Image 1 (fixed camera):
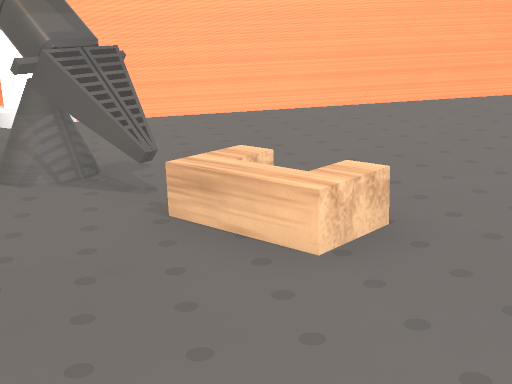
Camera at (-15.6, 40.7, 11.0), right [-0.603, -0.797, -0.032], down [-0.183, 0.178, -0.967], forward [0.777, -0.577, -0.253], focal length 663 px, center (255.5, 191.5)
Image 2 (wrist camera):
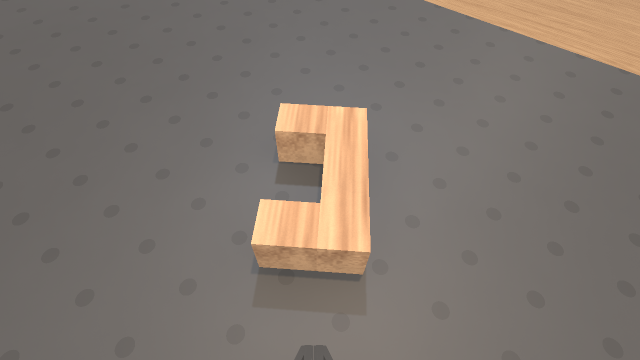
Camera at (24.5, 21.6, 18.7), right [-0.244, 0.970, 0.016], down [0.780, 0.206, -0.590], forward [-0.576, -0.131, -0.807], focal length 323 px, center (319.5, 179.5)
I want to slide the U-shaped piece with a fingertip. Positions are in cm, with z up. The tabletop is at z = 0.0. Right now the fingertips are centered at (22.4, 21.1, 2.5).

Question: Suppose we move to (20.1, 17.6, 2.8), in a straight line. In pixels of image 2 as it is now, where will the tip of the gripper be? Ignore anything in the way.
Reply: (257, 283)

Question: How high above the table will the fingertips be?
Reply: 2.8 cm

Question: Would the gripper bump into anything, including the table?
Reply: No
